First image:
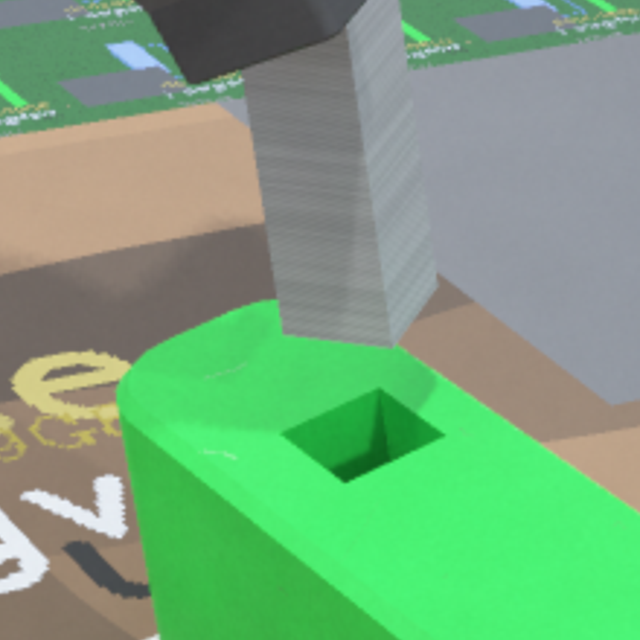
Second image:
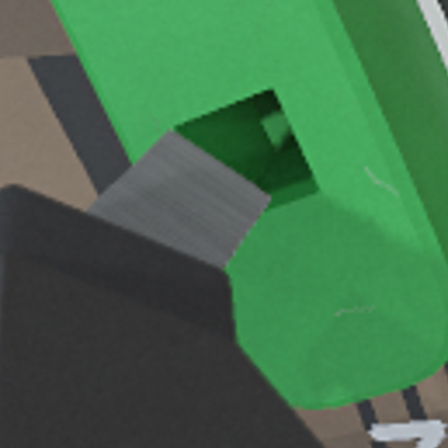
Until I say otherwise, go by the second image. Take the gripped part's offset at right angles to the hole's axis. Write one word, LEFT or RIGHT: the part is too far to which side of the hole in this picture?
LEFT
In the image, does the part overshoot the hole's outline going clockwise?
No.
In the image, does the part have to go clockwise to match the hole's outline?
Yes.
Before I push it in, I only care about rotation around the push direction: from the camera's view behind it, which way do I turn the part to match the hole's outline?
Clockwise
